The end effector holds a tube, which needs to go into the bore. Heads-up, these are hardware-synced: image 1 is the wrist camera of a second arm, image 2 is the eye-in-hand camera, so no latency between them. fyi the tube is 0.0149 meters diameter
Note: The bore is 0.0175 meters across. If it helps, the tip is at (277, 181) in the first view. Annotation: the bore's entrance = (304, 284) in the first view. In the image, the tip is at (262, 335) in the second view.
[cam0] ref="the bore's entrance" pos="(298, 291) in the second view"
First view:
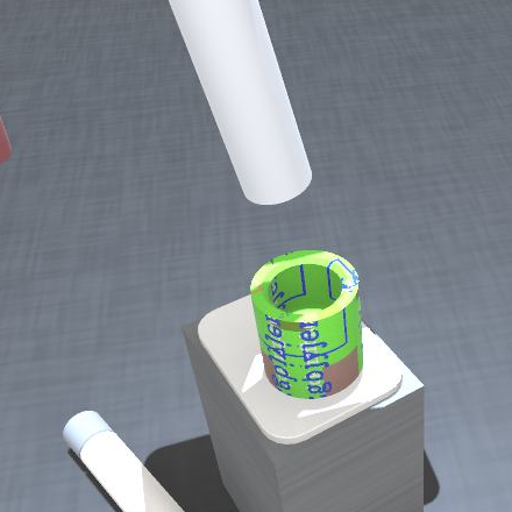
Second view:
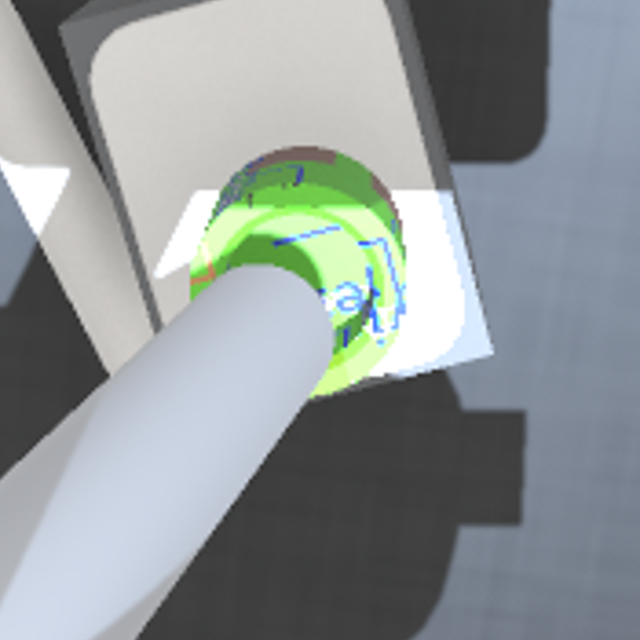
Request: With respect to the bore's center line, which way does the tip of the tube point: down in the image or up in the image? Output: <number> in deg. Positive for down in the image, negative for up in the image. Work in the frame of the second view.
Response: 0
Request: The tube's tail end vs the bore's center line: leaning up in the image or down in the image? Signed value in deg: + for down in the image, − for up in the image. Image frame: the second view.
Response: 0
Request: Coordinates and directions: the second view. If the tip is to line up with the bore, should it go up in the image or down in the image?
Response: down
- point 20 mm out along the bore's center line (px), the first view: (296, 215)
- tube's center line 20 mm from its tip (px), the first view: (249, 101)
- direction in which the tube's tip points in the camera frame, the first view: [0.18, 0.71, 0.69]
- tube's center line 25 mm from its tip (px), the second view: (203, 402)
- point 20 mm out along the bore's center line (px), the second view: (292, 334)
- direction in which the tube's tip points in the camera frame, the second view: [0.15, -0.31, 0.94]
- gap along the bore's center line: 28.3 mm
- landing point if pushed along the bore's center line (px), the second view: (274, 275)
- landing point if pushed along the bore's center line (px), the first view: (291, 281)
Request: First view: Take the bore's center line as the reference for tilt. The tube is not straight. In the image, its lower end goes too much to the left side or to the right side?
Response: right
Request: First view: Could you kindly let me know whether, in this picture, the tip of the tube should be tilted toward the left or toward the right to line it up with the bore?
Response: The tip should be tilted toward the left.
